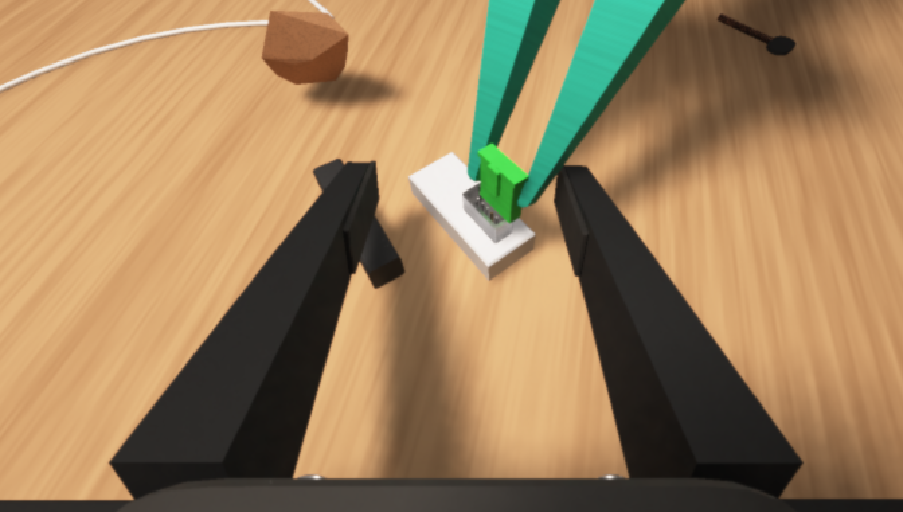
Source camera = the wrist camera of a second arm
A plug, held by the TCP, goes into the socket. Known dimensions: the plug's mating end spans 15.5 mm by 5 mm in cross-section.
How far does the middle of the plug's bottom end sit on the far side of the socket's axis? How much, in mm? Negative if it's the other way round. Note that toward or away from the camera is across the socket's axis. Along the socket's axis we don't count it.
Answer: -1

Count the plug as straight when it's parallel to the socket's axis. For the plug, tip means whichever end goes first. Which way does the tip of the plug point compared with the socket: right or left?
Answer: Left

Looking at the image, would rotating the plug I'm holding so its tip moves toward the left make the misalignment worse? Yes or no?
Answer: Yes

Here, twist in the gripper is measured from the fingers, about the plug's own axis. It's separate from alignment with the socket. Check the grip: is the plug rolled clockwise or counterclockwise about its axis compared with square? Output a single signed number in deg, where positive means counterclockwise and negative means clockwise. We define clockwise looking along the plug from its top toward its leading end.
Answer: -16
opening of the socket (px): (487, 205)
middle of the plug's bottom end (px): (499, 205)
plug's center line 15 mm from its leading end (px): (502, 174)
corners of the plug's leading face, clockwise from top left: (479, 195), (491, 188), (521, 217), (509, 224)
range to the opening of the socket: 15.3 cm

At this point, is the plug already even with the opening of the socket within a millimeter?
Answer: yes
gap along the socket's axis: 0 mm
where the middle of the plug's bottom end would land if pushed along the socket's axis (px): (499, 206)
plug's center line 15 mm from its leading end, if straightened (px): (500, 176)
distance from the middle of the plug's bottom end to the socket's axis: 4 mm
